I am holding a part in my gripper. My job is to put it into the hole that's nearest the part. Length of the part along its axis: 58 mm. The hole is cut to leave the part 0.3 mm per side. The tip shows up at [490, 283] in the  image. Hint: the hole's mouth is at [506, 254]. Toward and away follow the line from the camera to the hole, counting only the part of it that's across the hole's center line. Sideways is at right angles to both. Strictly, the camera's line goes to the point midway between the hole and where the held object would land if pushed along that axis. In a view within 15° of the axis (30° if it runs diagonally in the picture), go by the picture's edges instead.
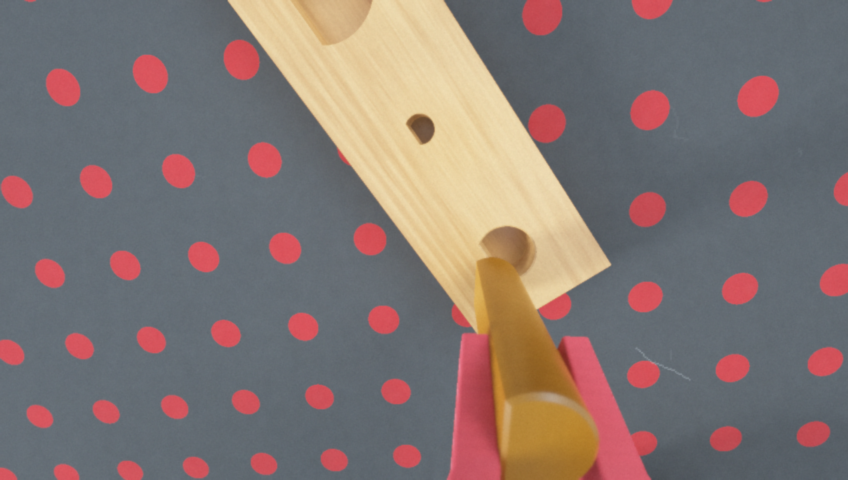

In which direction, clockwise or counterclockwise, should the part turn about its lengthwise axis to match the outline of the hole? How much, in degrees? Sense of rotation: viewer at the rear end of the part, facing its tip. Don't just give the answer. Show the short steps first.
Across its tip, its midline runs from [471, 282] to [510, 283]
Matched to the hole, that would run from [474, 293] to [507, 272]
So it's rolled about 37° clockwise
Answer: counterclockwise, 37 degrees
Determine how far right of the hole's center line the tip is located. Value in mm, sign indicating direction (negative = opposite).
-7.2
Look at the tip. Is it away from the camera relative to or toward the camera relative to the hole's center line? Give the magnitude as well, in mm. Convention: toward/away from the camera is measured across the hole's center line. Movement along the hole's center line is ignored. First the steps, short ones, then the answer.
Tip at [490, 283], hole at [506, 254]
Gap along the axis ≈ 5.1 mm
Pushed straight in, it lands at [489, 276]
Its miss has a component of 15.4 px away from the camera
Scale that way ≈ 3.18 px/mm
Offset = 15.4 / 3.18 = 4.8 mm
Answer: away, 4.8 mm
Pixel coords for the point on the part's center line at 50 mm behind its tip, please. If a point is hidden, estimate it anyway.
[525, 406]
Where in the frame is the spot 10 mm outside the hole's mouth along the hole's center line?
[512, 265]
